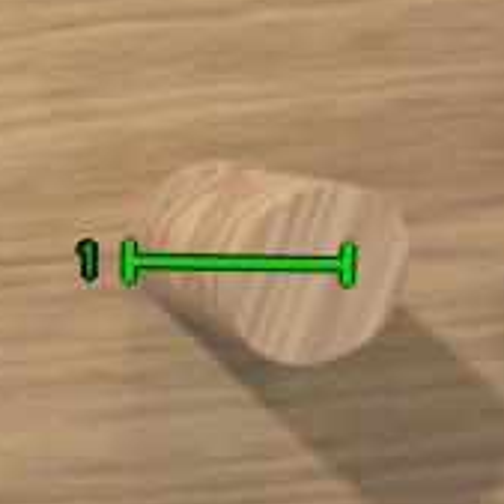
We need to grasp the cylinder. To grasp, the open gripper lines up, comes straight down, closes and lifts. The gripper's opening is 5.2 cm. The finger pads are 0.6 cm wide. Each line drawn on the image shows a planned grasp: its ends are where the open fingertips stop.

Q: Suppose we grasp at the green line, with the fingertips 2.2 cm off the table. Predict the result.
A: It's held firmly, and lifts cleanly.
